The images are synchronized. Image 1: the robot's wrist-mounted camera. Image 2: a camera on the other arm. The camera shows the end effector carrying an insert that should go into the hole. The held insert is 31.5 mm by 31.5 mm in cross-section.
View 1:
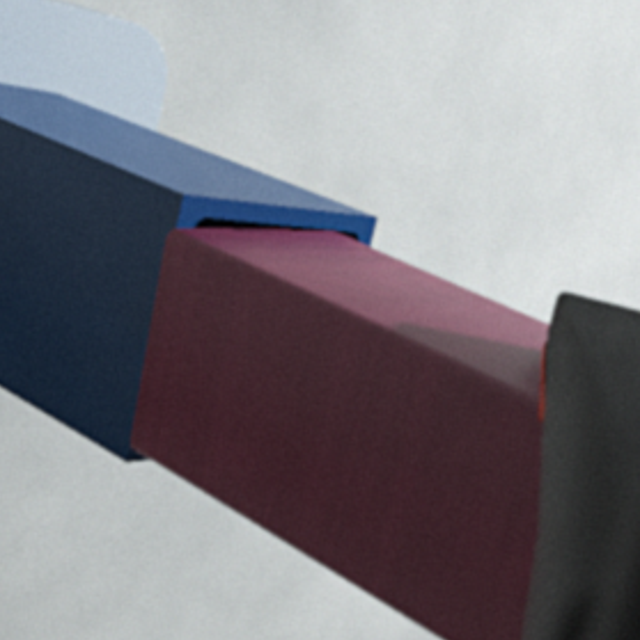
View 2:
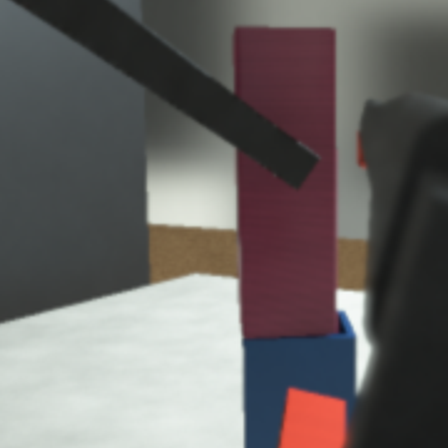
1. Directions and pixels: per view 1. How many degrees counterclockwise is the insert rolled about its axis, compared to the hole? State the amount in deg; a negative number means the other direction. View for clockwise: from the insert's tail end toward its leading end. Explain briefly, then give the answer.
Across its leading end, its midline runs from [219, 438] to [260, 229]
Matched to the hole, that would run from [214, 439] to [265, 230]
So it's rolled about 3° counterclockwise
Final answer: 3
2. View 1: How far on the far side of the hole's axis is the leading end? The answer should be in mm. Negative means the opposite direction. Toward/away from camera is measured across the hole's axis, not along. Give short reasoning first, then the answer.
View 1: leading end at [239, 336], hole at [259, 332]
View 2: leading end at [285, 323], hole at [297, 323]
Let g be the gap along the axis, d the offset away from view 1's camera, and s the offset downward in view 1
s ≈ 1.8 mm
In view 1 it looks -2.2 mm out along the axis: 0.73 g + 0.69 d = -2.2
In view 2 it looks 0.3 mm out along the axis: 0.97 g - 0.07 d - 0.24 s = 0.3
Solving: g = 0.5 mm, d = -3.7 mm
Final answer: -3.7
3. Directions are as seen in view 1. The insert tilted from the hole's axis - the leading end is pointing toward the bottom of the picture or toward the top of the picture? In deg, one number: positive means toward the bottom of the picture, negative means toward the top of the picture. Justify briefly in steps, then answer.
Leading end at [239, 336]
50 mm back along its center line: [510, 476]
If it were straight, that would be at [512, 469]
The difference has a component of 6.9 px toward the bottom of the picture
At about 8.19 px/mm, that's 6.9 / 8.19 = 0.8 mm
Its tail end leans asin(0.8 / 50) = 1° that way, so its leading end points toward the top of the picture
Final answer: -1
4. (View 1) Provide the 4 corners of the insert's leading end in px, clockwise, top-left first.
[167, 227], [341, 231], [299, 427], [128, 452]
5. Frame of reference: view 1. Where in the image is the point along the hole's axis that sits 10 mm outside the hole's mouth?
[307, 355]
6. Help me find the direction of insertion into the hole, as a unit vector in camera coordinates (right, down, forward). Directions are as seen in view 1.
[-0.79, -0.35, 0.50]
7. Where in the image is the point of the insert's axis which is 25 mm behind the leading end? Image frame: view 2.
[284, 252]
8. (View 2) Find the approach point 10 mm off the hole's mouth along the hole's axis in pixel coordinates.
[297, 295]
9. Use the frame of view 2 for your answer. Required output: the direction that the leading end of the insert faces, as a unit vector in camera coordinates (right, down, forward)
[0.00, 0.99, 0.15]
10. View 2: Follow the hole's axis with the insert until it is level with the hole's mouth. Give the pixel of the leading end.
[285, 324]
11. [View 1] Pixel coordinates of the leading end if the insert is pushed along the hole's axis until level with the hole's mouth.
[237, 335]
